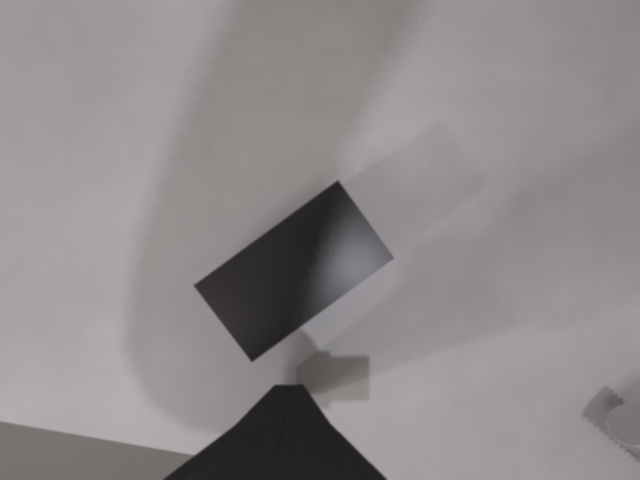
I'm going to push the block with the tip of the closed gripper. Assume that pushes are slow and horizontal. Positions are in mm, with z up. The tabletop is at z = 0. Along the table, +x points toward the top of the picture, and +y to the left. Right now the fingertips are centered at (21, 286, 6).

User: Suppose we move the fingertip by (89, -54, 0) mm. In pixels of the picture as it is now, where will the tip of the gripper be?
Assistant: (411, 197)

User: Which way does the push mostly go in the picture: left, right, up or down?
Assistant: up

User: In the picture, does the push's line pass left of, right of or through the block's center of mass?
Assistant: Right of it

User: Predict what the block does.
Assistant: It slides, and turns counterclockwise by about 20° (seen from above).

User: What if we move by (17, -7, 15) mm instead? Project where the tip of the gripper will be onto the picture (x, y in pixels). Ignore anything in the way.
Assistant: (304, 374)

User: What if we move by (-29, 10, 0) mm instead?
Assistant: (265, 460)
